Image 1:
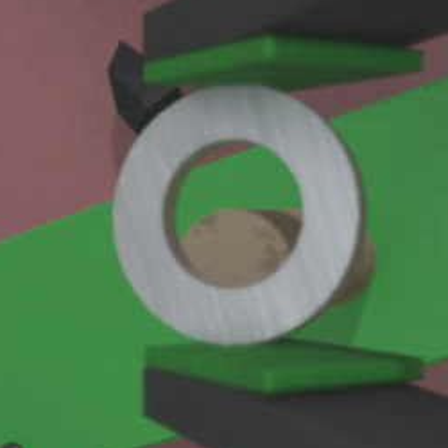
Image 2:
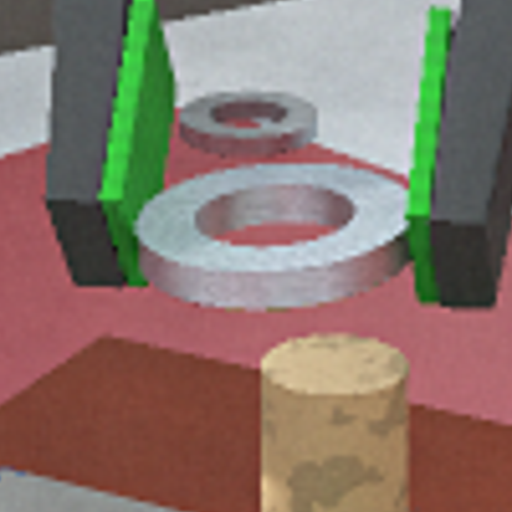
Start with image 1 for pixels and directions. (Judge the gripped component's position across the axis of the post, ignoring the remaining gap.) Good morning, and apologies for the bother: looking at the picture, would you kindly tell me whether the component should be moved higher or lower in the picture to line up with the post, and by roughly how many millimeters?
Lower, by 6.5 mm
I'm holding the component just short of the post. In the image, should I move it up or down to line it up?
down
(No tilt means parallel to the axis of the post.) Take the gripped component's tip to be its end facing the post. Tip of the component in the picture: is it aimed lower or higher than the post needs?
lower
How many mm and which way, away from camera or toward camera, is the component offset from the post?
5.4 mm toward the camera.
